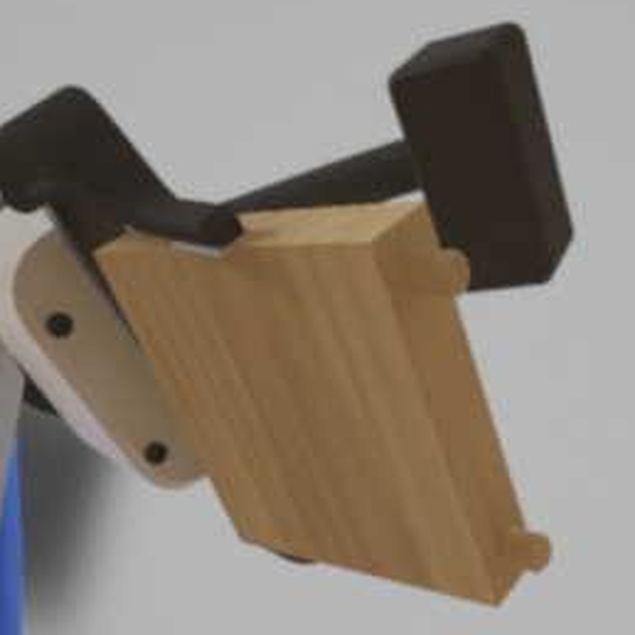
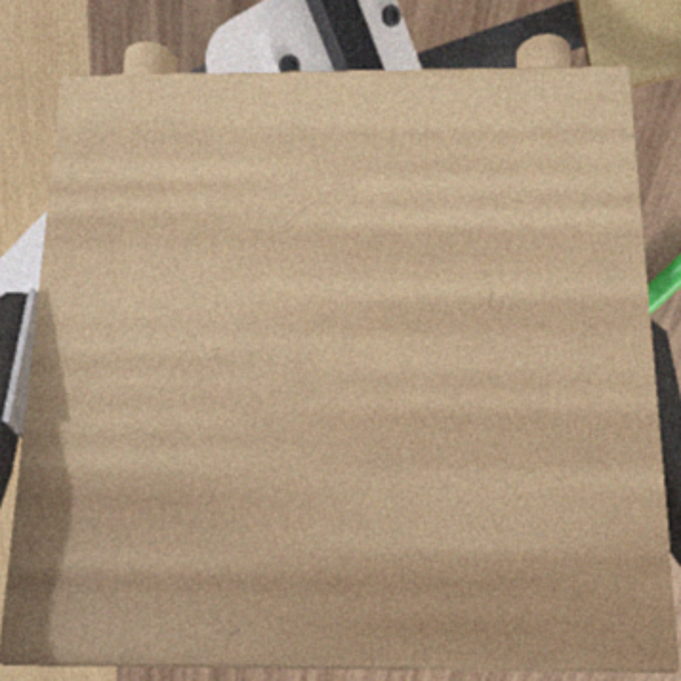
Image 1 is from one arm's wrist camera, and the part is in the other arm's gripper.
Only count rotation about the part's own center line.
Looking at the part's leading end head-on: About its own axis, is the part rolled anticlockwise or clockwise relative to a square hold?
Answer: clockwise
